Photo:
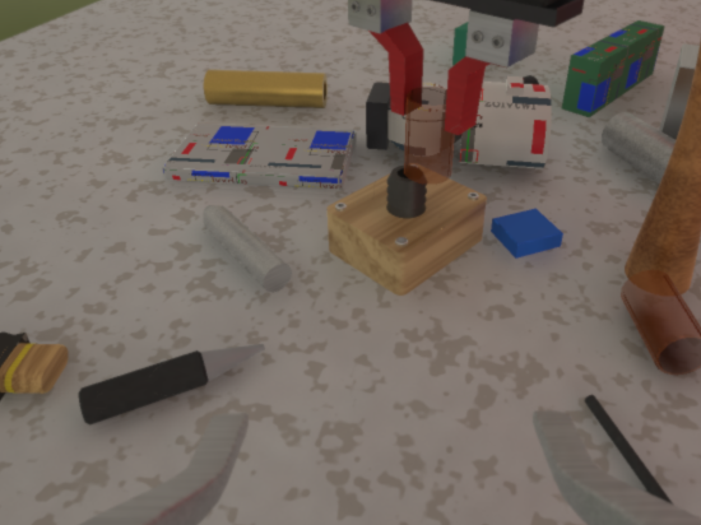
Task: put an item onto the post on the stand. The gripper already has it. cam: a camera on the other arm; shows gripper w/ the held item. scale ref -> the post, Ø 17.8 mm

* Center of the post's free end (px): (407, 173)
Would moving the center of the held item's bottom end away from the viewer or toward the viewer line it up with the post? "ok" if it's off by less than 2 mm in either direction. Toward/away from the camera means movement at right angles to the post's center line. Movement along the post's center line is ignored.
ok
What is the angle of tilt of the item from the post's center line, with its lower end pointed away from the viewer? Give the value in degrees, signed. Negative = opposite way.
0
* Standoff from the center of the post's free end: 0.1 mm
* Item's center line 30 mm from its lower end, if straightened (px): (431, 108)
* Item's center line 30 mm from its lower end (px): (431, 108)
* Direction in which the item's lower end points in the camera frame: [-0.02, 0.85, 0.53]
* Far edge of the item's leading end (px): (427, 160)
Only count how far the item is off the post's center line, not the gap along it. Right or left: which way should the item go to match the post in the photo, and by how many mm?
Left, 8.8 mm
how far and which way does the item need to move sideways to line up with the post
8.8 mm left
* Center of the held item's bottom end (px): (427, 172)
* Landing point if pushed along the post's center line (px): (427, 172)
